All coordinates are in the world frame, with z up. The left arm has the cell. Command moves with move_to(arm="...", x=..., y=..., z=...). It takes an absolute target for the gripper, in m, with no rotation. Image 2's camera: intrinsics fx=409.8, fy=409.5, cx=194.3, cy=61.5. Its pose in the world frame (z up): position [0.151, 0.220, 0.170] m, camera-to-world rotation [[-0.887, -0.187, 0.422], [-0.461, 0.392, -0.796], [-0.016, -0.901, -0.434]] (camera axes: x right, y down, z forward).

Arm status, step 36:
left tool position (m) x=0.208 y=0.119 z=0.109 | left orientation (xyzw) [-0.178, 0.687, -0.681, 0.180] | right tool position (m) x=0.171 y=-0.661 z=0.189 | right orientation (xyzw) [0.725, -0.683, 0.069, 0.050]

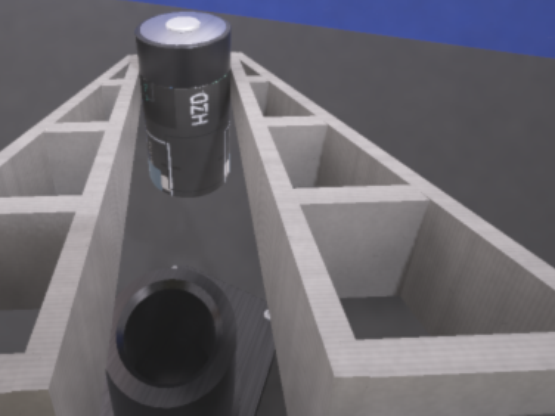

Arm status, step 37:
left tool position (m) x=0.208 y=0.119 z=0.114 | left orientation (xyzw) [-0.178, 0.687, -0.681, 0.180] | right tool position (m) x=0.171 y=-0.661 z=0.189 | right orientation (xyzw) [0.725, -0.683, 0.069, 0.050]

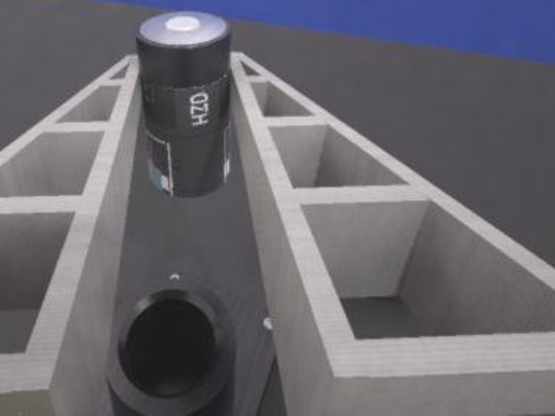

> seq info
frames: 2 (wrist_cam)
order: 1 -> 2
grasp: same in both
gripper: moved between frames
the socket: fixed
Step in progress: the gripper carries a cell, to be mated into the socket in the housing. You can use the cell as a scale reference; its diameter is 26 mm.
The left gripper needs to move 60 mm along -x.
move_to(arm="left", x=0.148, y=0.119, z=0.114)

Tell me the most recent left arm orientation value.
[-0.178, 0.687, -0.681, 0.180]
